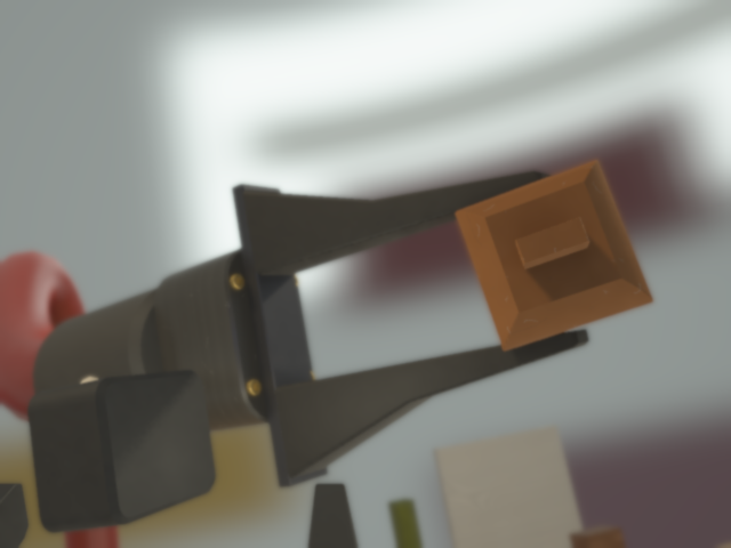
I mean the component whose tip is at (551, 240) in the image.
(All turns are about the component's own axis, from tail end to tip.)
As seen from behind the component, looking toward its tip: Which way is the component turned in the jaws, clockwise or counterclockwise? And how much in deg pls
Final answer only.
8° clockwise
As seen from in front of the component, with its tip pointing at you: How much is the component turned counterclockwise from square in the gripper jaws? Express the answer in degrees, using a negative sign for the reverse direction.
+8
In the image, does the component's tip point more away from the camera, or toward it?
toward
